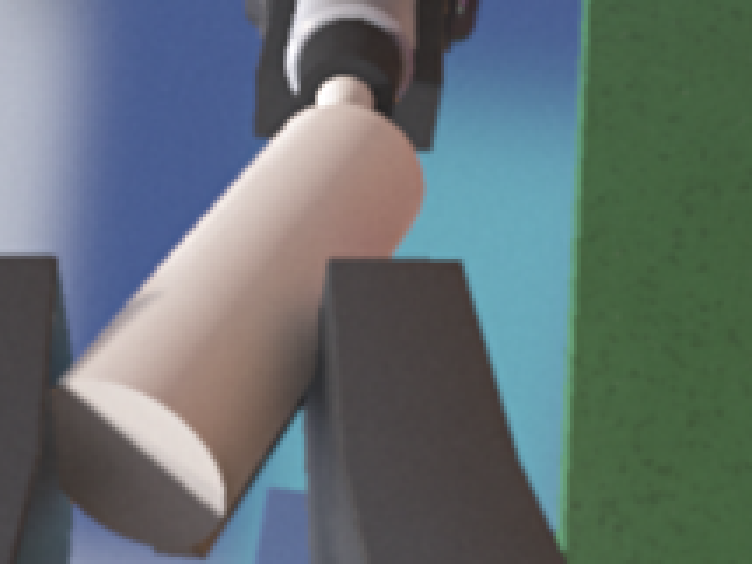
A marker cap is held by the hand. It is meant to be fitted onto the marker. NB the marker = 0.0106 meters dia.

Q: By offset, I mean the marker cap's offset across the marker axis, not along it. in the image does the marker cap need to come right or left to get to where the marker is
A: left
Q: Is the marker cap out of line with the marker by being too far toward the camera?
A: No
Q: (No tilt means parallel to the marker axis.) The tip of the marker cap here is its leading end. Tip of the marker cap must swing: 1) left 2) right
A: 1
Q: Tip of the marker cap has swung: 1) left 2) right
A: 2
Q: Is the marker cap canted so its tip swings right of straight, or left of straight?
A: Right
